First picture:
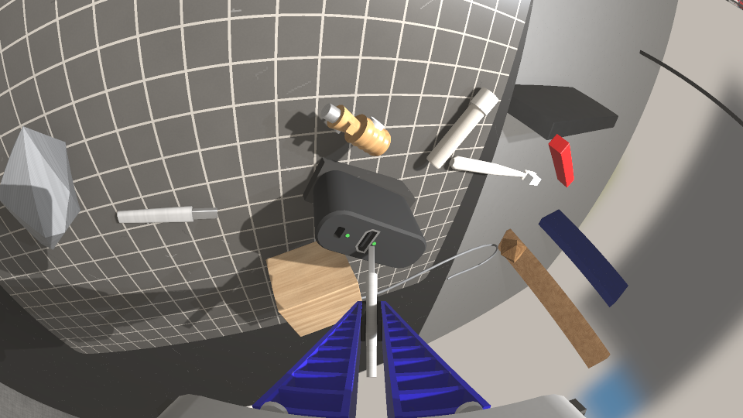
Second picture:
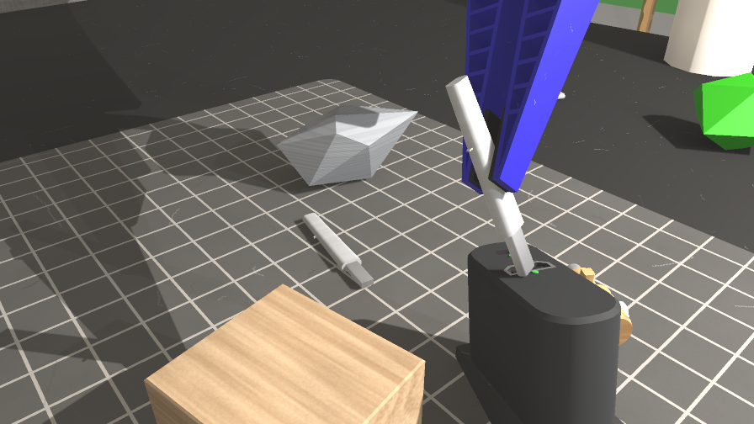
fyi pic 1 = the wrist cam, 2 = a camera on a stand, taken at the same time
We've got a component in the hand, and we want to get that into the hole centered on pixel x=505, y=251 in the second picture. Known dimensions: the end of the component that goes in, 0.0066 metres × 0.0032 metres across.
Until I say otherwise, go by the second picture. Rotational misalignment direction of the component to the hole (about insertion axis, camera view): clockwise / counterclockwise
counterclockwise
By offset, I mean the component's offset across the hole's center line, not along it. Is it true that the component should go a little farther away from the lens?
Yes
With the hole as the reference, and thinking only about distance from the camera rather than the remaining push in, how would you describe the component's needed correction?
Further from the camera
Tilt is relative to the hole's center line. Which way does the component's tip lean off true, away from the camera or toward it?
Away
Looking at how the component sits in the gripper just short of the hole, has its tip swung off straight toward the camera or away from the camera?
Its tip has swung 9.3° away from the camera.
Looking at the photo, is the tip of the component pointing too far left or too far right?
It's pointing too far right.
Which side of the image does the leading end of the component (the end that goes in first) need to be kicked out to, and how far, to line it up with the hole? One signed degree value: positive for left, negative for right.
17.5°
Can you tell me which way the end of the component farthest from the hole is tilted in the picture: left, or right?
Left
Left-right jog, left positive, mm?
6.9 mm
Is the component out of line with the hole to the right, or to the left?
right
